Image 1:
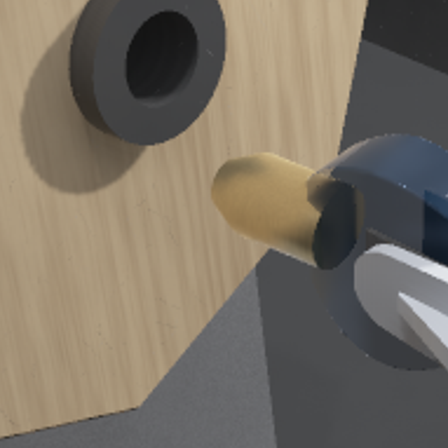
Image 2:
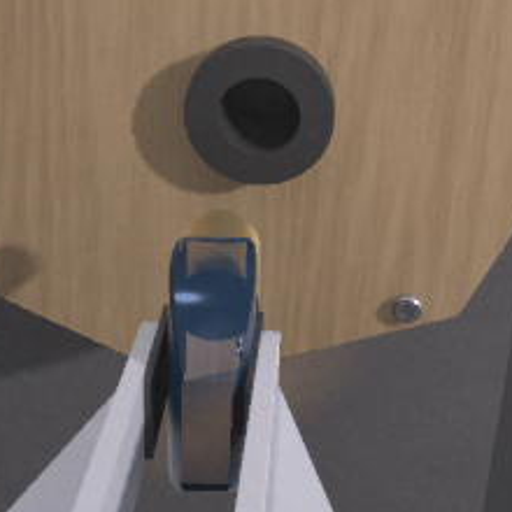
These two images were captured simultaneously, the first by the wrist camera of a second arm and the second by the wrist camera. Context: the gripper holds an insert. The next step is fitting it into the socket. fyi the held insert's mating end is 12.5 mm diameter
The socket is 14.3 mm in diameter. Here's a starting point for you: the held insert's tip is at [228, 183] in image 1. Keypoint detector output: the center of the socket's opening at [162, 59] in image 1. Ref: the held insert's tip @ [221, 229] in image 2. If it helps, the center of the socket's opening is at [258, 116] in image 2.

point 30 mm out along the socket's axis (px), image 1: [319, 116]
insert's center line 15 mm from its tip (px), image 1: [313, 217]
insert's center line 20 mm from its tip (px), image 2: [215, 308]
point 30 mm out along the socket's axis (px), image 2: [240, 198]
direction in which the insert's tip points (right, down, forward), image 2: [-0.03, -0.38, 0.92]
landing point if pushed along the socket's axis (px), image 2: [231, 188]
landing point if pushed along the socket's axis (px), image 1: [156, 154]

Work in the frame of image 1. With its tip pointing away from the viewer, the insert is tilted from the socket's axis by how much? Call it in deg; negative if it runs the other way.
-7

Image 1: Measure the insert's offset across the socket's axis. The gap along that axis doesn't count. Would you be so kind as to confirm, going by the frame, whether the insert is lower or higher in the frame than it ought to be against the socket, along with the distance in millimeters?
Lower, 13.3 mm

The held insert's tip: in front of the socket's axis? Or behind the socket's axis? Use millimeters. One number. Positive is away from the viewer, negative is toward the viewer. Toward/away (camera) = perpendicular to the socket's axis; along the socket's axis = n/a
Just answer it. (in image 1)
5.7

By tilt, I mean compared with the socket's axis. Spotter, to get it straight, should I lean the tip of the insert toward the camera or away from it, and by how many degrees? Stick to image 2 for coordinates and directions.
Away from the camera, 4°

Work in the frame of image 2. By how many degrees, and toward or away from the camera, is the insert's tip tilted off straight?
4 degrees, toward the camera.
